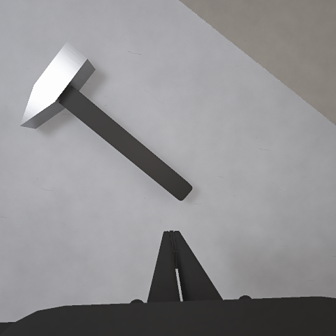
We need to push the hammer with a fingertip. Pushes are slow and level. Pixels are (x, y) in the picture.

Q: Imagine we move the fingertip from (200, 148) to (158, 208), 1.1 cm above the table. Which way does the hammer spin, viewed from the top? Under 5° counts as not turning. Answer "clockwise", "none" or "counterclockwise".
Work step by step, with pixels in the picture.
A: In the picture, it goes mostly down.
The center of mass is at (67, 92).
The push's line passes right of the center of mass.
Pushing down, right of the center of mass, turns it clockwise.
Answer: clockwise
